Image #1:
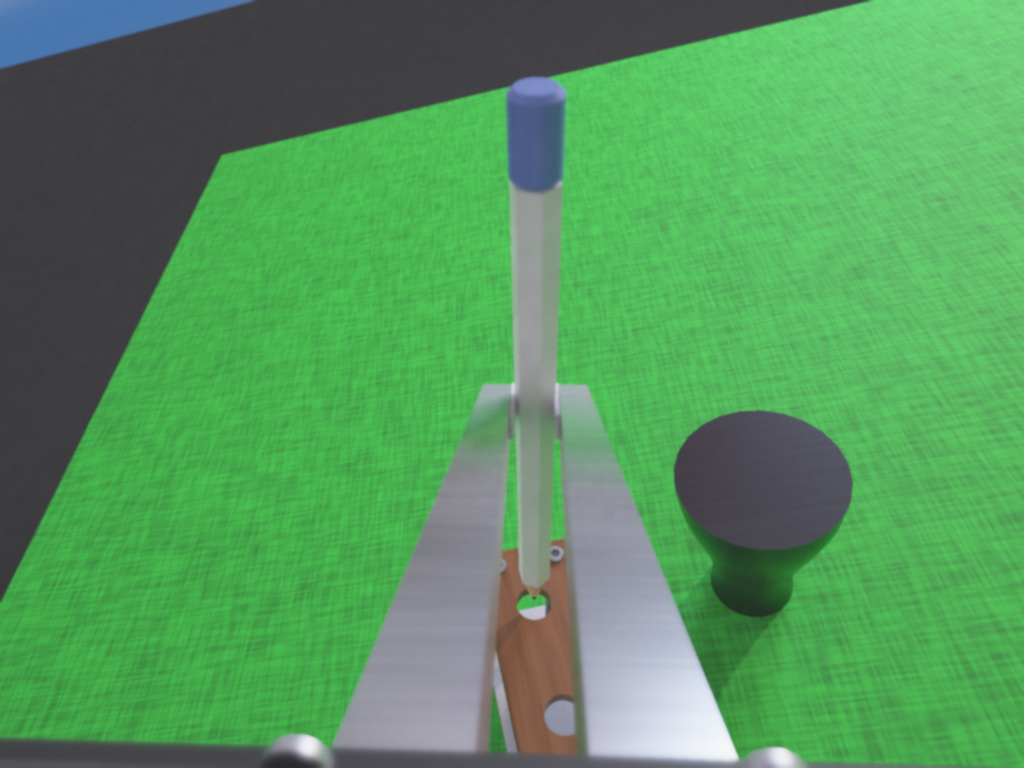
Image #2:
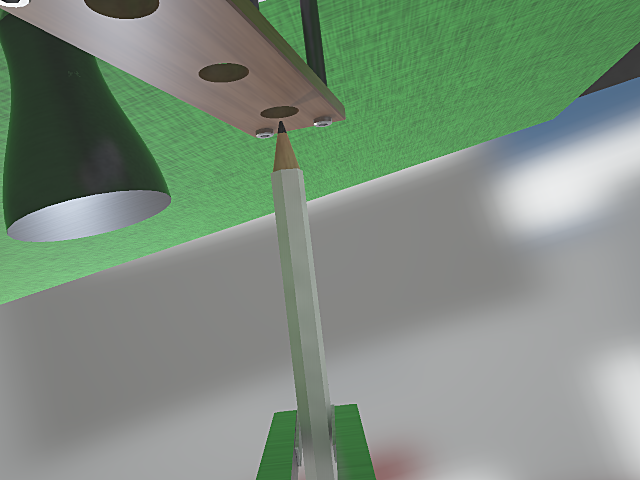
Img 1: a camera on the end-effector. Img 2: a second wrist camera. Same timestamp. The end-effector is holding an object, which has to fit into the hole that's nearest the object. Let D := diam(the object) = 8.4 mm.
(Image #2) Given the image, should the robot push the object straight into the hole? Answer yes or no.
Yes. It's lined up and straight, so guide it straight in.
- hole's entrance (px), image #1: [534, 602]
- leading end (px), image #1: [534, 598]
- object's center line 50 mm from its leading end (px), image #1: [534, 489]
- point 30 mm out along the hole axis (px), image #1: [534, 544]
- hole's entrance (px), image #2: [279, 112]
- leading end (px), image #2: [280, 121]
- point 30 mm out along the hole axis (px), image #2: [292, 228]
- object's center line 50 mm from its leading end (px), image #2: [303, 316]
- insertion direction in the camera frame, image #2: [-0.12, -0.99, 0.06]
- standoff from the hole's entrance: 2.4 mm
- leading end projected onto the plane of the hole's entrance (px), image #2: [279, 112]
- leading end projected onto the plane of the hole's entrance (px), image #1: [534, 602]
